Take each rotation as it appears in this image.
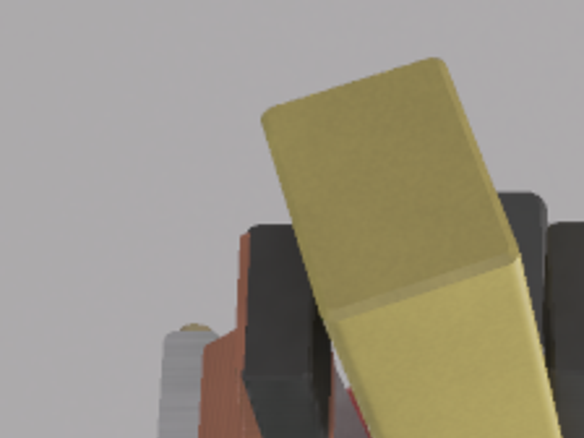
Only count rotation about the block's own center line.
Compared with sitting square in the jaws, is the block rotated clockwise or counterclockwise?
counterclockwise
